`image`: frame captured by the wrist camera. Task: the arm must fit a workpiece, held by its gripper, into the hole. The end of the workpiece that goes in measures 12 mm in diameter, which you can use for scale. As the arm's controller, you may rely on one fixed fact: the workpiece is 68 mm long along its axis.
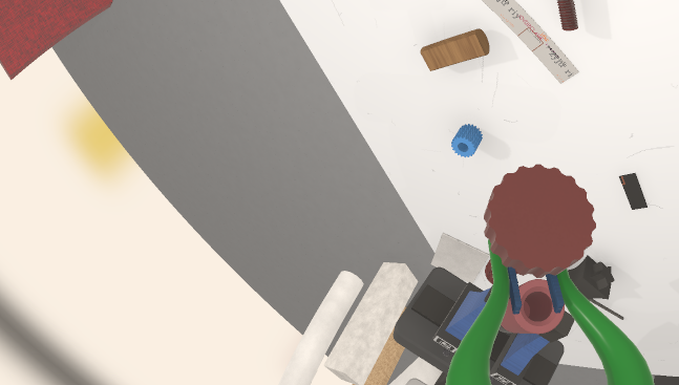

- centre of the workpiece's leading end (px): [498, 272]
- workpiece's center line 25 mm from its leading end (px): [510, 257]
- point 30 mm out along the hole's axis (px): [561, 301]
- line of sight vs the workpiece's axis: 15.6 deg
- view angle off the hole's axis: 16.3 deg
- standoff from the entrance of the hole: 7.3 mm
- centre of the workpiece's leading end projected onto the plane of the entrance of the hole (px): [495, 274]

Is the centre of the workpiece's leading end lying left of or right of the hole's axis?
left

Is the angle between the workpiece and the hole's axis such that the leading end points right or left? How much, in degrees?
0.1 deg right

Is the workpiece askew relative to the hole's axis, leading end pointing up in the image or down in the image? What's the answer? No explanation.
down

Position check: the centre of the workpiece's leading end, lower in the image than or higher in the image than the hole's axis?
higher

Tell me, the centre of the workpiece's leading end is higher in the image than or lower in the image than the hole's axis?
higher
